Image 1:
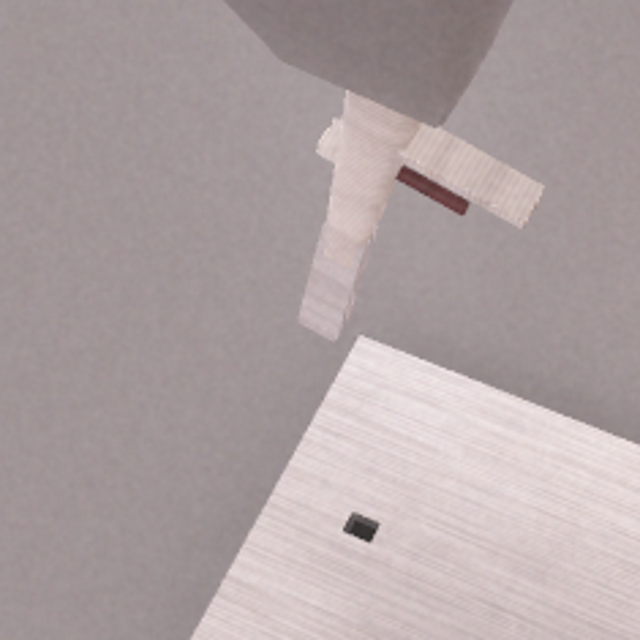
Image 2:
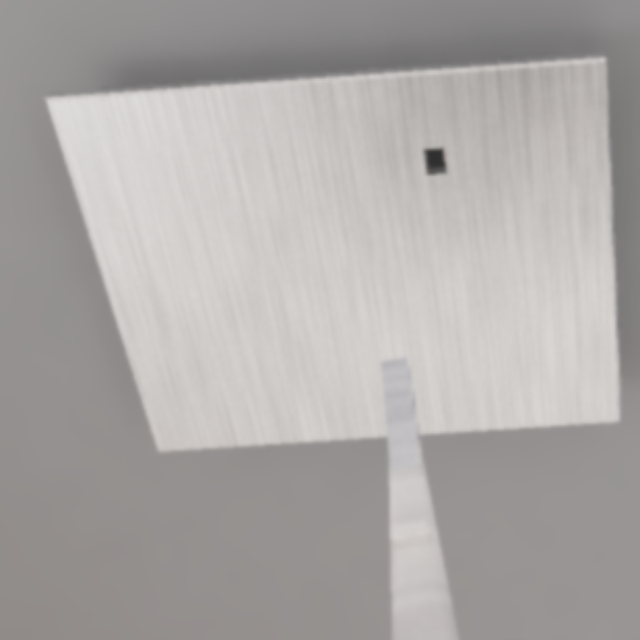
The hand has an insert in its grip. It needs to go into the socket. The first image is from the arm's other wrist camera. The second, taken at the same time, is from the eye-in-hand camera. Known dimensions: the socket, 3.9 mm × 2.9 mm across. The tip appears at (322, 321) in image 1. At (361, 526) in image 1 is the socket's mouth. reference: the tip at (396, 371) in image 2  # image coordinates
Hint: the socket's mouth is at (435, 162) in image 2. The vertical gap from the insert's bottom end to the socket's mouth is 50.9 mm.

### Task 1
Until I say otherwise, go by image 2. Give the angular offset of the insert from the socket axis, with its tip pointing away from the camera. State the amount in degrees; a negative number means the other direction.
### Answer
-11
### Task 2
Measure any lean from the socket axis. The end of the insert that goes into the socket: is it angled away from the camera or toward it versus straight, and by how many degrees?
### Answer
Toward the camera, 11°
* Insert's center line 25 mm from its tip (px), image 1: (378, 132)
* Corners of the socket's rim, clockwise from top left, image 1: (352, 511), (380, 522), (370, 542), (342, 530)
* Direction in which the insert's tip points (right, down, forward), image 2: [-0.18, -0.69, 0.70]
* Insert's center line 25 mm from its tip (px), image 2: (420, 583)
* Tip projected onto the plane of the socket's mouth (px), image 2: (437, 181)
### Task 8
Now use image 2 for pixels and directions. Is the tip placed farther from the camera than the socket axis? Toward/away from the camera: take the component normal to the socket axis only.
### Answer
Yes
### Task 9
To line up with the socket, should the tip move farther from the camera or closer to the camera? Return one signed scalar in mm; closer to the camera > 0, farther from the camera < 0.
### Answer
3
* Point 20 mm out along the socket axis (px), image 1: (340, 458)
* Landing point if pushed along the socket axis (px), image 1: (381, 536)
